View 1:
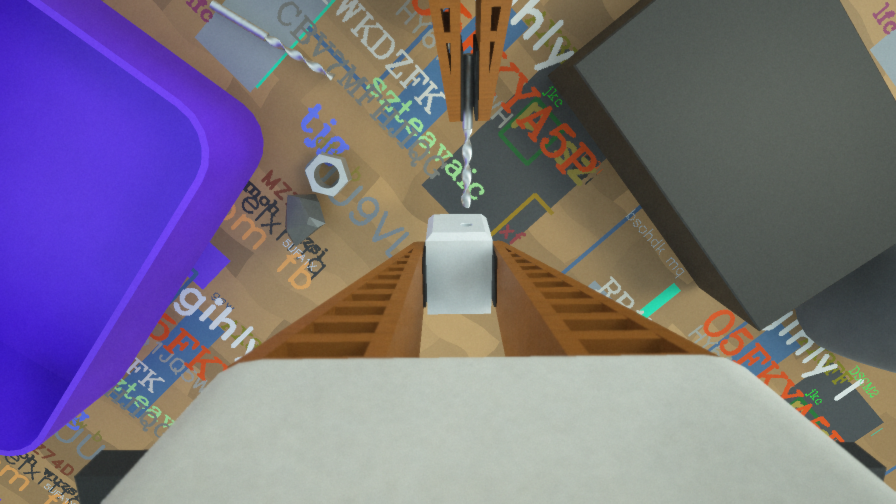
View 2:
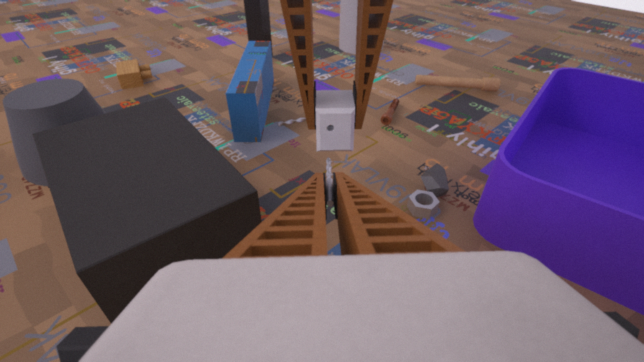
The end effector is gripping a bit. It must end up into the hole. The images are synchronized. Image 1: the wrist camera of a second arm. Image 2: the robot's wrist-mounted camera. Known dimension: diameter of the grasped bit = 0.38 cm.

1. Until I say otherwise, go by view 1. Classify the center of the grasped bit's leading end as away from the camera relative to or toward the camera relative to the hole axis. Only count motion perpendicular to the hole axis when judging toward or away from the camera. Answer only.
away
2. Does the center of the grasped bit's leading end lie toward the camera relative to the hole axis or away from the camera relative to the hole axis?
away
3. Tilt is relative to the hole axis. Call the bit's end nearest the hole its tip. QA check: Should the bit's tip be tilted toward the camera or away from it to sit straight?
The tip should be tilted 11° toward the camera.
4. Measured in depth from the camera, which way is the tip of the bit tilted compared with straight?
Away from the camera
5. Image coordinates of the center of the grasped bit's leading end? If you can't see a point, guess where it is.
(465, 206)
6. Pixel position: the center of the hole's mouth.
(466, 224)
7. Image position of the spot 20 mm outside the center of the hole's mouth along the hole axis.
(466, 166)
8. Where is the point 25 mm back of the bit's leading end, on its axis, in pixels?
(467, 142)
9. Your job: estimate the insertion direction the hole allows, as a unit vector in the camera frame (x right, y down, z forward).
[0.01, 0.94, 0.33]
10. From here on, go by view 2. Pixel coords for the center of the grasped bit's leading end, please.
(329, 159)
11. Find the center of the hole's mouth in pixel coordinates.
(330, 128)
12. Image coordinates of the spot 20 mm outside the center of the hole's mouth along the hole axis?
(331, 146)
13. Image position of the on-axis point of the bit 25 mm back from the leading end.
(329, 176)
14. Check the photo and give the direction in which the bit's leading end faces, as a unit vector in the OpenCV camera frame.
[0.01, -0.41, 0.91]
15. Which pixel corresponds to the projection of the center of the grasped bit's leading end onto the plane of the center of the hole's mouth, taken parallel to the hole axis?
(329, 158)
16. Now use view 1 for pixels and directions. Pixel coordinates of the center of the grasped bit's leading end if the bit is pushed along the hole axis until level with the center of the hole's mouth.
(465, 209)
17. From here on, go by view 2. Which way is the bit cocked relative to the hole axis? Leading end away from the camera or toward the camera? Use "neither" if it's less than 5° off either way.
away
